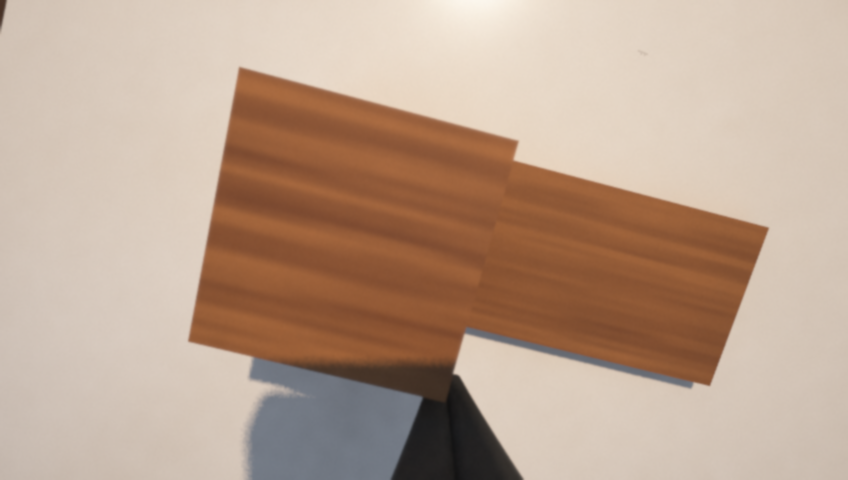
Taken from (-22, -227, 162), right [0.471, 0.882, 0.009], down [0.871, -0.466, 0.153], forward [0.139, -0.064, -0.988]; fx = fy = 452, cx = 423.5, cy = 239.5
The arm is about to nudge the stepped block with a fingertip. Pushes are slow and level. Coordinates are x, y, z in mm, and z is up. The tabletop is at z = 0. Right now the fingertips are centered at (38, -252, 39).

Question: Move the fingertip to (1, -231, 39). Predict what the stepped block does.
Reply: It slides, and turns counterclockwise by about 10° (seen from above).

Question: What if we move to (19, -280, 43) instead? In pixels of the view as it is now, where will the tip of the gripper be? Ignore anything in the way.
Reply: (322, 391)

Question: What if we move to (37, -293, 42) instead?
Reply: (317, 459)

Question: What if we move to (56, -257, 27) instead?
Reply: (453, 431)

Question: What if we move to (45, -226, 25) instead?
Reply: (522, 355)

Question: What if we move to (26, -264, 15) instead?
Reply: (391, 348)
